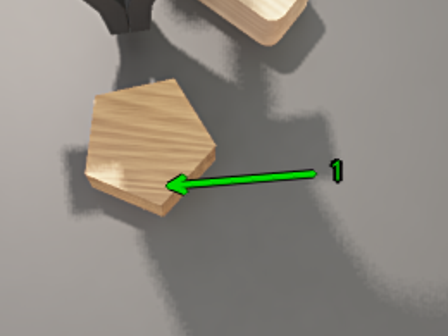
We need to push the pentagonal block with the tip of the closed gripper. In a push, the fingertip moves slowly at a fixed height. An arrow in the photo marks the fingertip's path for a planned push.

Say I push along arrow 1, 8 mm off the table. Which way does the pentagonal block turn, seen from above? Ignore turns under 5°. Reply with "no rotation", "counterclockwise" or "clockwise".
clockwise
